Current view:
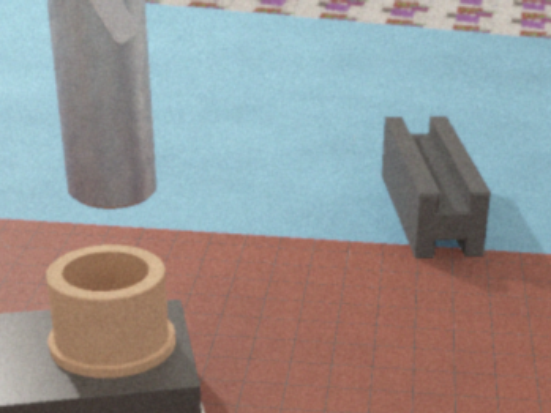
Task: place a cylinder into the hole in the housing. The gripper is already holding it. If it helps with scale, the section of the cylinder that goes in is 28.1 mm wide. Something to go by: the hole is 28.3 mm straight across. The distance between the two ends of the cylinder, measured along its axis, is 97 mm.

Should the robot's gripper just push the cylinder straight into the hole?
Not yet. Shift the cylinder 4.4 mm to the left and 1.8 mm toward the viewer. Then slide it straight in.
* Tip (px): (113, 193)
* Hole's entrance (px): (106, 270)
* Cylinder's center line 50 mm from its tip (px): (99, 37)
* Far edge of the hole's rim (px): (104, 251)
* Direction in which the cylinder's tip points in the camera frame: [-0.05, 0.83, 0.55]
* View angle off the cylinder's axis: 66°
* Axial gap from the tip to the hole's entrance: 26.8 mm
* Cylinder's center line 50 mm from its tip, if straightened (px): (99, 37)
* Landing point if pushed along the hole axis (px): (119, 267)
